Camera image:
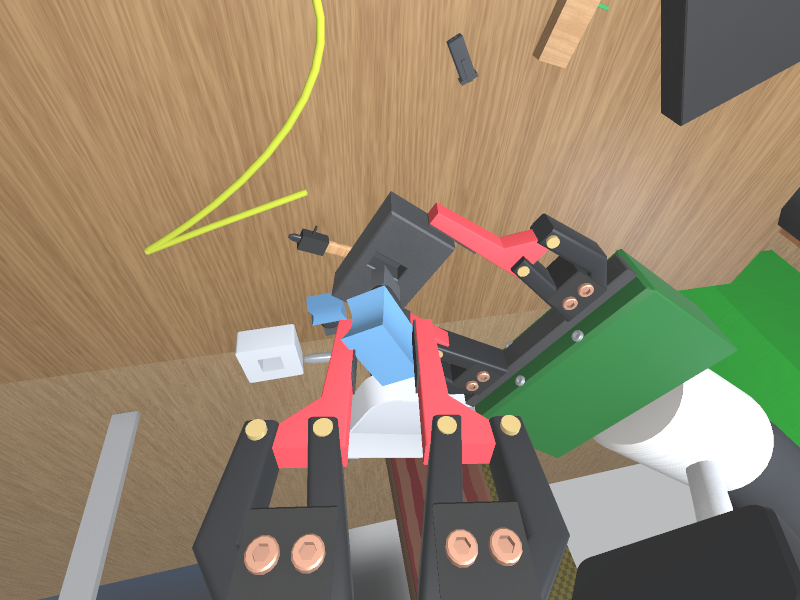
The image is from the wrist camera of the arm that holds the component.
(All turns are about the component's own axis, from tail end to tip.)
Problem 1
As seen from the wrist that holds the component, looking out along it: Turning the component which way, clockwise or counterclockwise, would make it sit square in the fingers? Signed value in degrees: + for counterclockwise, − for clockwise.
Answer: -28
